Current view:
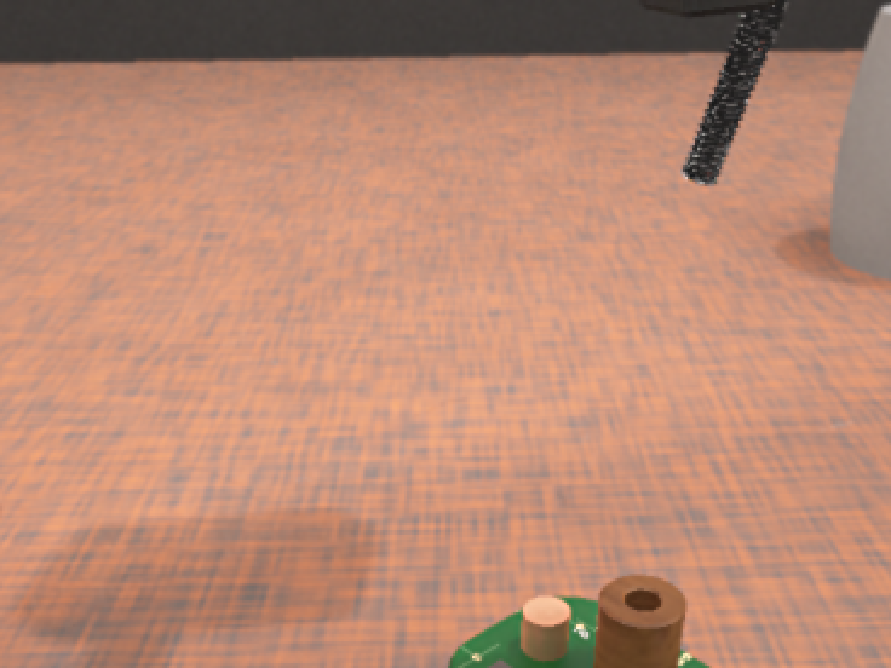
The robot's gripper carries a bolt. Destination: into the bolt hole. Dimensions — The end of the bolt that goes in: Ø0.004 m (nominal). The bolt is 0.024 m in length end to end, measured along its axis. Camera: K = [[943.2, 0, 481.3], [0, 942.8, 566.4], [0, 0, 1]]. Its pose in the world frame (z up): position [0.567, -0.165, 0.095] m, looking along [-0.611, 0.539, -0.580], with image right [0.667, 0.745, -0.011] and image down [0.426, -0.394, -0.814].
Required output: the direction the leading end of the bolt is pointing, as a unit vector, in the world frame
[-0.23, -0.15, -0.96]
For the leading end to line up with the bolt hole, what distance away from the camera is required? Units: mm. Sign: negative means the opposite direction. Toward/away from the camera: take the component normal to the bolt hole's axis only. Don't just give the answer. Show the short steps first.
Leading end at [697, 179], bolt hole at [642, 598]
Gap along the axis ≈ 56.0 mm
Pushed straight in, it lands at [647, 611]
Its miss has a component of 11.9 px towards the camera
Scale that way ≈ 4.4 px/mm
Offset = 11.9 / 4.4 = 2.7 mm
=> +2.7
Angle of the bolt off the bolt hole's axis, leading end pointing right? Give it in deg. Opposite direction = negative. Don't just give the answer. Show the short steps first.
Leading end at [697, 179]
10 mm back along its center line: [739, 74]
If it were straight, that would be at [710, 69]
The difference has a component of 29.5 px right
At about 10.7 px/mm, that's 29.5 / 10.7 = 2.8 mm
Its top leans asin(2.8 / 10) = 16° that way, so its leading end points left
=> -16
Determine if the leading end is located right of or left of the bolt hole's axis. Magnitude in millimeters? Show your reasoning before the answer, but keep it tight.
Leading end at [697, 179], bolt hole at [642, 598]
Gap along the axis ≈ 56.0 mm
Pushed straight in, it lands at [647, 611]
Its miss has a component of 6.2 px right
Scale that way ≈ 7.38 px/mm
Offset = 6.2 / 7.38 = 0.8 mm
=> right, 0.8 mm
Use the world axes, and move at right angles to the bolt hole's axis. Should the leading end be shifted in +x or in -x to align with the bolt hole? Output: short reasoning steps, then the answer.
Move right ≈ -0.8 mm, along [0.81, 0.59, 0.00]
Move away from the camera ≈ 2.7 mm, along [-0.59, 0.81, 0.00]
x: -0.8 × 0.81 + 2.7 × -0.59 = -2.2 mm
=> -x
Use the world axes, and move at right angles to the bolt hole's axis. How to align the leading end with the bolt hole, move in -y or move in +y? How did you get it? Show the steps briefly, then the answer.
Move right ≈ -0.8 mm, along [0.81, 0.59, 0.00]
Move away from the camera ≈ 2.7 mm, along [-0.59, 0.81, 0.00]
y: -0.8 × 0.59 + 2.7 × 0.81 = 1.7 mm
=> +y
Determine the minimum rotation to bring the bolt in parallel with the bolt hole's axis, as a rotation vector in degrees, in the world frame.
[9, -13, 0]
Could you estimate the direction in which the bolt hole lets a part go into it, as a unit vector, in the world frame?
[0.00, 0.00, -1.00]
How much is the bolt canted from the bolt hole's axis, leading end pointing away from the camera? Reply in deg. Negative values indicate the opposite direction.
+1
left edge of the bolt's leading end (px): [679, 172]
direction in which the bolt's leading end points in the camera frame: [-0.26, 0.74, 0.62]
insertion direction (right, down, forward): [0.01, 0.81, 0.58]
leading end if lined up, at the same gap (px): [690, 172]
